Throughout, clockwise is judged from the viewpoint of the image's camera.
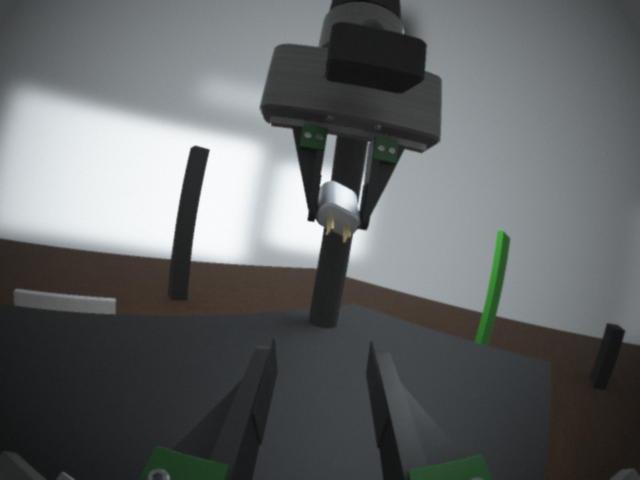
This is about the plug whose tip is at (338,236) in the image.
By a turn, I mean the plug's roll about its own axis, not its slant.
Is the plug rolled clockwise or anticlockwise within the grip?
clockwise
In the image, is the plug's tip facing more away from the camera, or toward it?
toward
